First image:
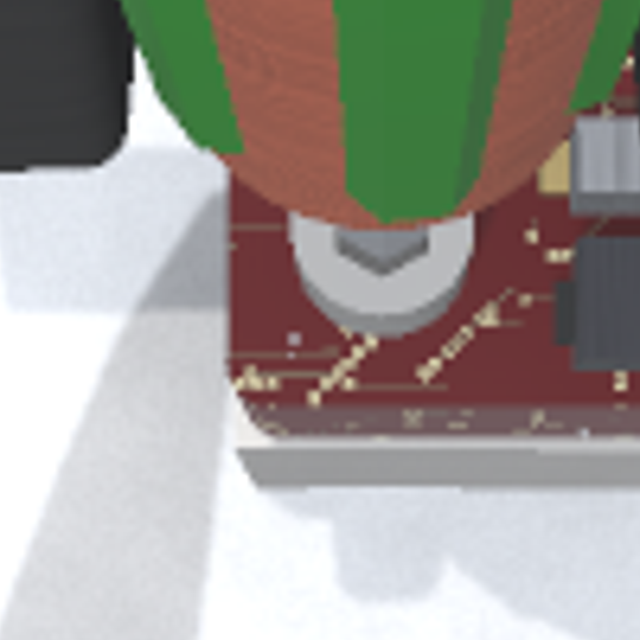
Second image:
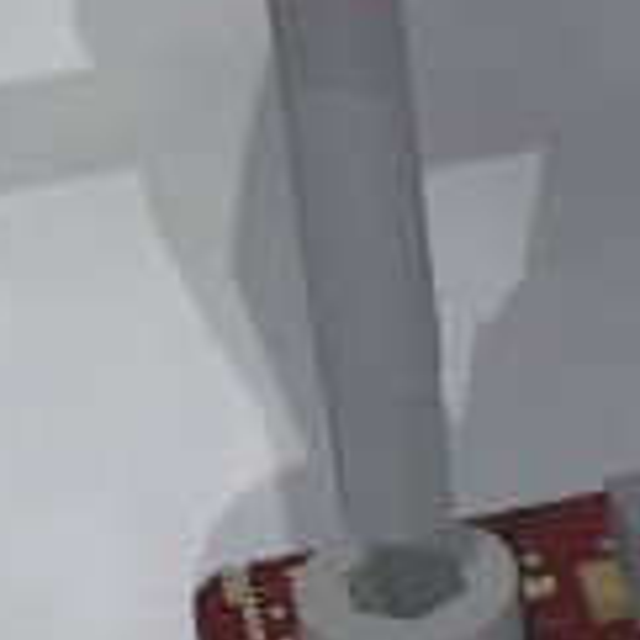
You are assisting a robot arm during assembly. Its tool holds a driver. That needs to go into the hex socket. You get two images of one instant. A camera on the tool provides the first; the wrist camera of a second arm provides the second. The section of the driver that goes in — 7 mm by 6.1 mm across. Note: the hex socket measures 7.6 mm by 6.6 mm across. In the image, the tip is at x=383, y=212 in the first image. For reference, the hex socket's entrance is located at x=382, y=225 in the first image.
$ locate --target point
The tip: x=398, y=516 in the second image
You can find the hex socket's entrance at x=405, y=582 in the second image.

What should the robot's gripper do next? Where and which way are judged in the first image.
It's lined up and straight, so slide it straight in.
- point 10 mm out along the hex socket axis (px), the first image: x=382, y=193
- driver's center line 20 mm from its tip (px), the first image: x=383, y=137
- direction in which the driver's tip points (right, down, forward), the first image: [0.00, 0.02, 1.00]
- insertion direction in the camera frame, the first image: [0.00, 0.02, 1.00]
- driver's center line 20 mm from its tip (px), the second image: x=361, y=214
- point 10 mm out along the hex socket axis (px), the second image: x=387, y=440
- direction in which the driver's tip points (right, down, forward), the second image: [0.09, 0.86, 0.50]
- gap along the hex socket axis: 4.8 mm
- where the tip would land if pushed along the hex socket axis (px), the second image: x=406, y=583
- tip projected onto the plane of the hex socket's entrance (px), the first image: x=383, y=227
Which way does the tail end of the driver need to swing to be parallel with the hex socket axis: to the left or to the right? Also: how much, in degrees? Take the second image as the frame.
0.0°
